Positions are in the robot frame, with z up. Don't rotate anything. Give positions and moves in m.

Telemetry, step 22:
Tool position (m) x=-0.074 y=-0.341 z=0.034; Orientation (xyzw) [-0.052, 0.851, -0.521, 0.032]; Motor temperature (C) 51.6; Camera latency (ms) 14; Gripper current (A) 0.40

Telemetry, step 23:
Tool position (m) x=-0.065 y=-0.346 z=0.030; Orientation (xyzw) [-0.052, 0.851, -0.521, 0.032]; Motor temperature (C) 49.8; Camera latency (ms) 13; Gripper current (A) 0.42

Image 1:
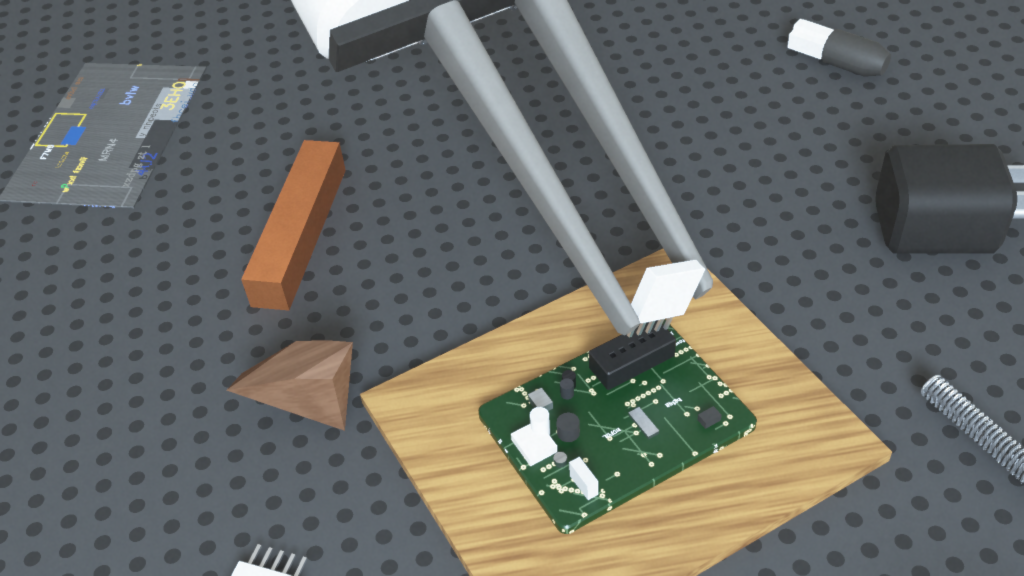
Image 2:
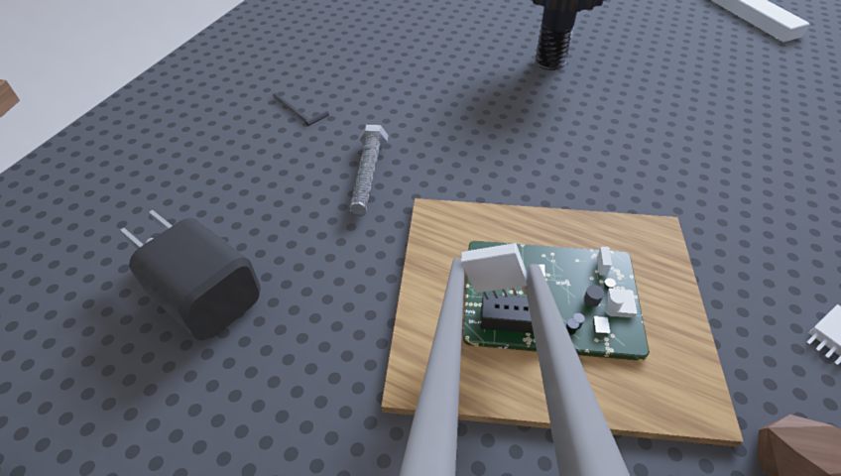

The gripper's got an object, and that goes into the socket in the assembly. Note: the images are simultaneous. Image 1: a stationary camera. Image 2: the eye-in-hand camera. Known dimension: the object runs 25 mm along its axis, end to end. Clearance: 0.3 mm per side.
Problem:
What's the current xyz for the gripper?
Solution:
x=-0.065 y=-0.346 z=0.030
